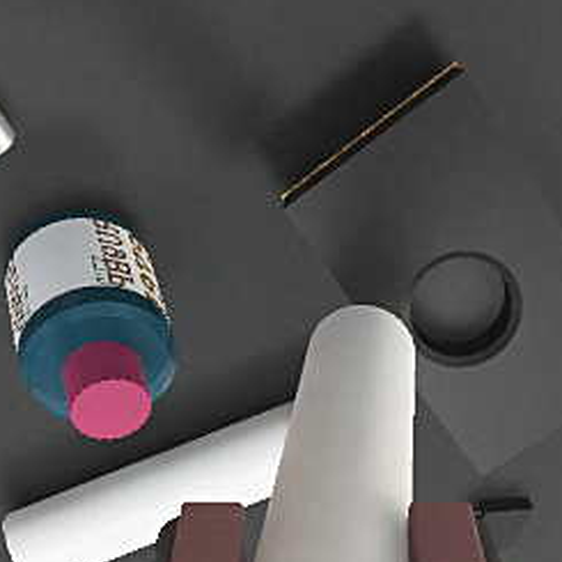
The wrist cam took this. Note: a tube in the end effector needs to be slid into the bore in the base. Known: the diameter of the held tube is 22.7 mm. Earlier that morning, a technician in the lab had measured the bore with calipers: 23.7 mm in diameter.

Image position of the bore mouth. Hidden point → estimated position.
(462, 310)

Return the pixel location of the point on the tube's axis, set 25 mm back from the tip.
(354, 407)

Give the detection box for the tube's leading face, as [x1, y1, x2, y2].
[308, 305, 414, 403]

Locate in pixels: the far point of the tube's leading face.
(377, 401)

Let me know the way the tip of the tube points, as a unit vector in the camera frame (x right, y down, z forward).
[0.10, -0.51, 0.85]

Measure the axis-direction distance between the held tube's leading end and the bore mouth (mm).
22.2

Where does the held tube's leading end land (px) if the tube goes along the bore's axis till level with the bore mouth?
(357, 324)

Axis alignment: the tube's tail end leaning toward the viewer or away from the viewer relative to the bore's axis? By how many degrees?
3° away

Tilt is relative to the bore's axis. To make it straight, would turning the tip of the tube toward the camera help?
No

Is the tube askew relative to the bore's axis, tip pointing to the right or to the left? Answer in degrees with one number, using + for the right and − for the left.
+7

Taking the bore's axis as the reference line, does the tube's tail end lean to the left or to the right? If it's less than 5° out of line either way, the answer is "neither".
left
